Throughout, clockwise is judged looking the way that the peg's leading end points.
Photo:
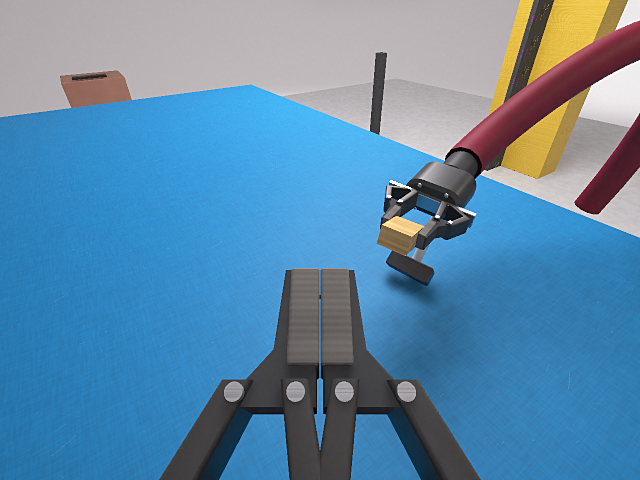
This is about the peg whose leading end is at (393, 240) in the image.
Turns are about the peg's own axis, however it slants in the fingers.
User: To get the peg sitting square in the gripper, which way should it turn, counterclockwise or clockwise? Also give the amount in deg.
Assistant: counterclockwise, 2 deg
